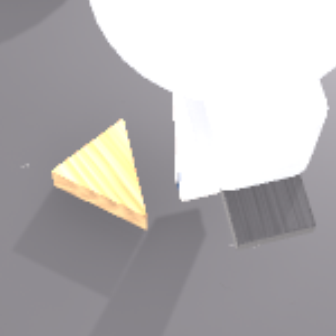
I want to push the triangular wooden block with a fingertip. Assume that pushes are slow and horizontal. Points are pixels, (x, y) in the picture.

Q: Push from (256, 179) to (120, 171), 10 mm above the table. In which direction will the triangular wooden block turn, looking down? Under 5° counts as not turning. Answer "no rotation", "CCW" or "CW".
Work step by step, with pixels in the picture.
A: In the picture, it goes mostly left.
The center of mass is at (107, 175).
The push's line passes through the center of mass.
Pushing left, through the center of mass, slides it with almost no turn.
Answer: no rotation
